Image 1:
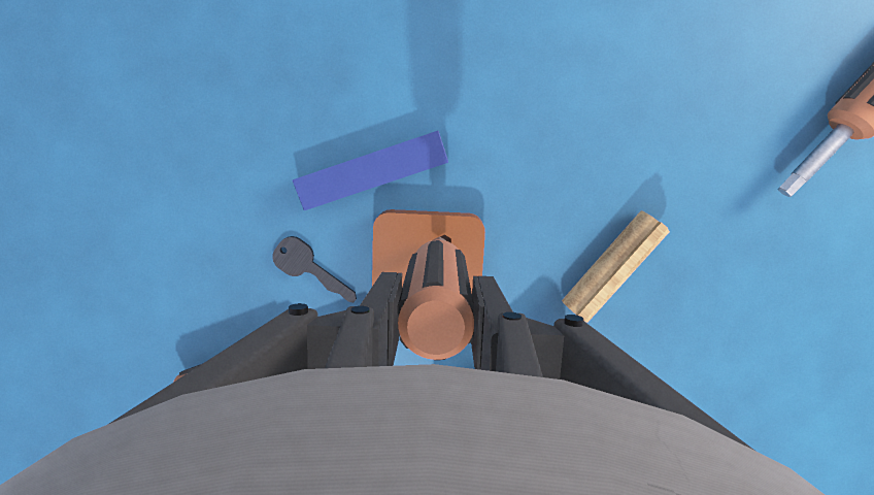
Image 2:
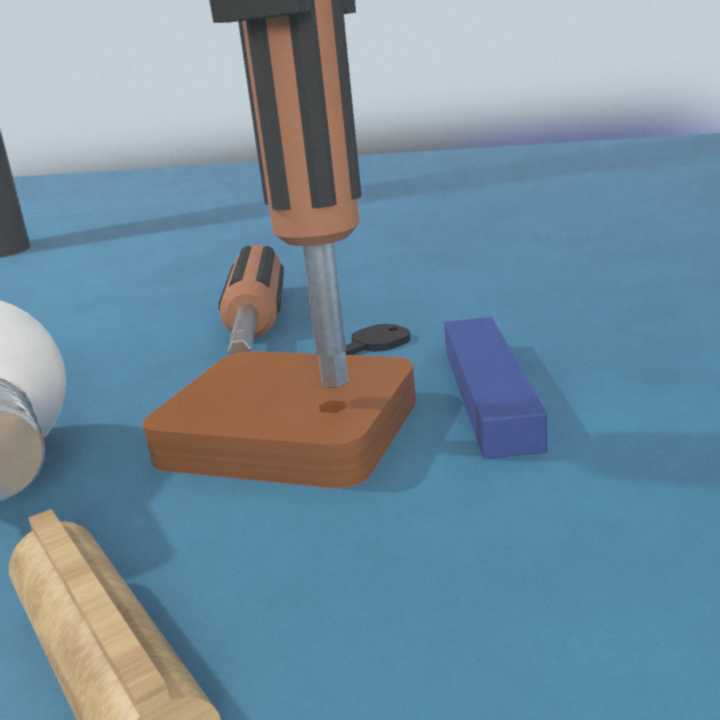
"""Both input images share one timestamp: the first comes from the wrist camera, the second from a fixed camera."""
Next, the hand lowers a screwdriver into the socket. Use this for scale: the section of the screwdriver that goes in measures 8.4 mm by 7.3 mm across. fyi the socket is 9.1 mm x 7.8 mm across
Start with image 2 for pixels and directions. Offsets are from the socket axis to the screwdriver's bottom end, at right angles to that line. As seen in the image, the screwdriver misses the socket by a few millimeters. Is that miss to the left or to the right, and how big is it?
To the right, 1.4 mm

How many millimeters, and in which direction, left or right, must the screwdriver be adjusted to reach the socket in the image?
1.4 mm, left

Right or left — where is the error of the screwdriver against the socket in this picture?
Right

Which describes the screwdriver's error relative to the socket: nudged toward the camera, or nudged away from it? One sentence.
It's nudged away from the camera.

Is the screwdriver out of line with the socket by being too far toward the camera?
No
